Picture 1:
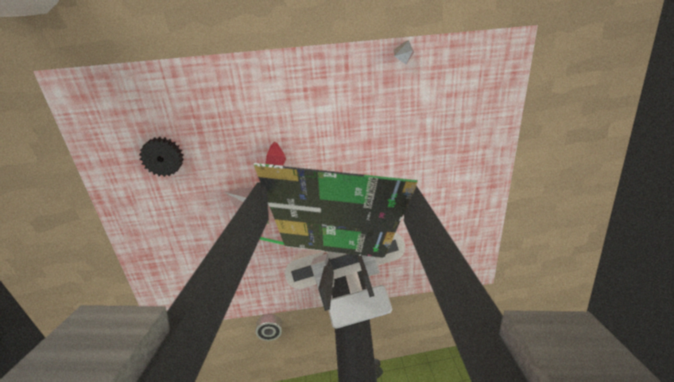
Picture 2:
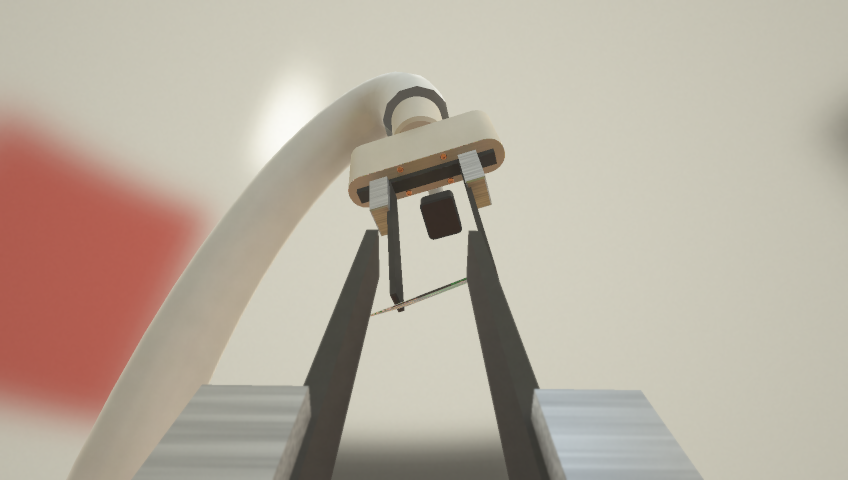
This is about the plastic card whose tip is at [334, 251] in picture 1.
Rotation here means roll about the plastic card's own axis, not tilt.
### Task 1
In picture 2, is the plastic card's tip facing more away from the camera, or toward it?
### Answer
toward
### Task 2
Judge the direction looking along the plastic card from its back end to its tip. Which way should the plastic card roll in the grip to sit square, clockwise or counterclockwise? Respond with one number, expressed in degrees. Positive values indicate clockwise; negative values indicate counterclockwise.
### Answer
-6
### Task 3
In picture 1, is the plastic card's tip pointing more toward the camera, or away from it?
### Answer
away
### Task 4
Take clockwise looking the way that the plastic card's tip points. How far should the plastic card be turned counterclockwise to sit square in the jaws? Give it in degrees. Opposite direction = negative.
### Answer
6
